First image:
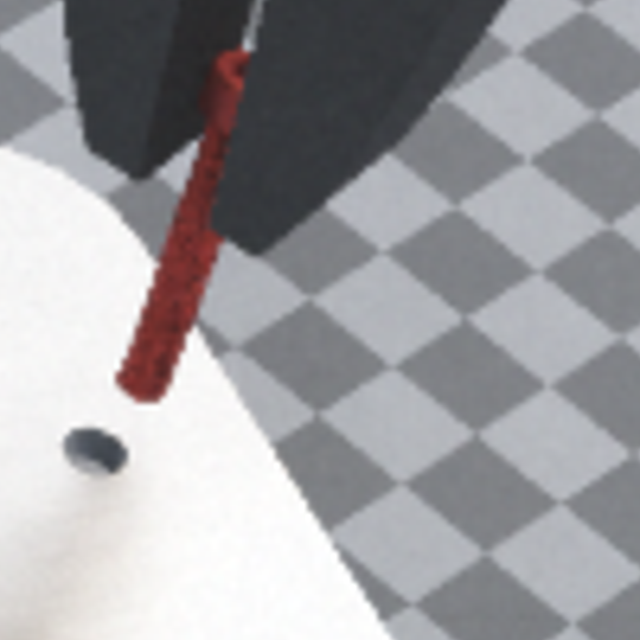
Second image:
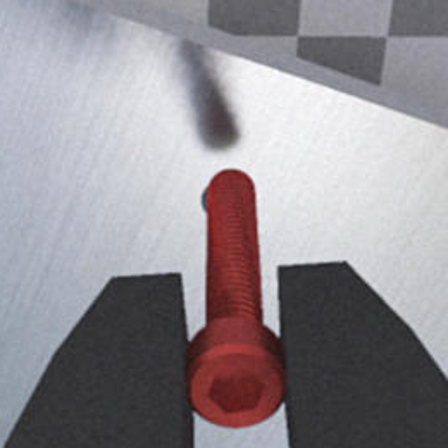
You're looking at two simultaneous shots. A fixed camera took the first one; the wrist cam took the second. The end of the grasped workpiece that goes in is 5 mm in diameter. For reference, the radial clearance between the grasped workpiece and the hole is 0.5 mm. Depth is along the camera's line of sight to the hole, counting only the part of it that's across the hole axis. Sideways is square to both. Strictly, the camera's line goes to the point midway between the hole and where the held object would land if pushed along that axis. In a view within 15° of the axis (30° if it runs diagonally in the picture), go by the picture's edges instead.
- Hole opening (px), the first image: (94, 451)
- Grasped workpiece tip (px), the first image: (140, 388)
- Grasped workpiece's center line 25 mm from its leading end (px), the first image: (220, 168)
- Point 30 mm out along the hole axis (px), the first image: (169, 225)
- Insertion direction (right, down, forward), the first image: [-0.07, 0.67, 0.73]
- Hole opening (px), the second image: (228, 199)
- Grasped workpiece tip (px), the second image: (231, 189)
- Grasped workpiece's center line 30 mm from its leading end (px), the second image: (235, 350)
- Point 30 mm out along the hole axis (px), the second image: (256, 401)
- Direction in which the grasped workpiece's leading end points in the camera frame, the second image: [-0.02, -0.51, 0.86]
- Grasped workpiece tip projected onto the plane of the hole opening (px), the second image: (227, 160)
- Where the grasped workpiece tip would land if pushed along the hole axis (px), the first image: (128, 425)
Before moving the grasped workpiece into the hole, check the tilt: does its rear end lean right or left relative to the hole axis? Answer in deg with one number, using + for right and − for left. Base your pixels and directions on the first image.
1
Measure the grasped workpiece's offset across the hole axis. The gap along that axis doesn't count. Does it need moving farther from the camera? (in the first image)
No.
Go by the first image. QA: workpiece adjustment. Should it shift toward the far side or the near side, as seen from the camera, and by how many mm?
Near side, 4 mm
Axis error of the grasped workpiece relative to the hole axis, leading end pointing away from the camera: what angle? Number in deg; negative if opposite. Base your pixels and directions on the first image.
-11
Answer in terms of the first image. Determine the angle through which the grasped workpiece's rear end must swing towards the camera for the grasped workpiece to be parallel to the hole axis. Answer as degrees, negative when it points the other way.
11
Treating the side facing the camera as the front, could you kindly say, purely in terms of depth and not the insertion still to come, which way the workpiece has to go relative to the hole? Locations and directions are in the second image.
Toward the back
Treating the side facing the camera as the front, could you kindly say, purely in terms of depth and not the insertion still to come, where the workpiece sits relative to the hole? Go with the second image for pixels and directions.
In front of it
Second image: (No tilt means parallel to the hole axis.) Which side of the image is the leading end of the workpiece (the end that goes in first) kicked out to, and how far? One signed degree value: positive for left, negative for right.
-3°
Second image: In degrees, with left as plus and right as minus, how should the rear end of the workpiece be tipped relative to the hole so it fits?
-3°
